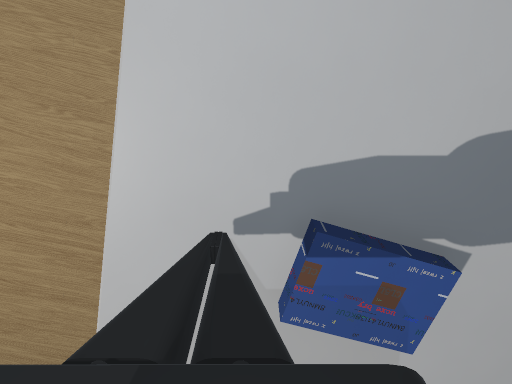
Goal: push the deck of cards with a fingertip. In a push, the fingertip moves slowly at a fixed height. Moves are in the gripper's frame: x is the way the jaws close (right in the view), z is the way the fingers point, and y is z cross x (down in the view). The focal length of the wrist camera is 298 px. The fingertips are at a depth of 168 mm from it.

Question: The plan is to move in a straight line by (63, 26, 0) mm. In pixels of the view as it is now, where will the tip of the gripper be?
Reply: (327, 279)

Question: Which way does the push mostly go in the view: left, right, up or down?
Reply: right

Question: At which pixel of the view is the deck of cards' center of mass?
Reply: (363, 288)

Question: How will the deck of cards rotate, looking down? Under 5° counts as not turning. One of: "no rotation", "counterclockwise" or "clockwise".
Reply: no rotation

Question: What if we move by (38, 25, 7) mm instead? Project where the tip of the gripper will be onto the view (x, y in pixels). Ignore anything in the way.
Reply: (283, 270)

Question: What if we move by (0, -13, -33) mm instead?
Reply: (209, 247)

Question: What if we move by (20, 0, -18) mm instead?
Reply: (254, 255)
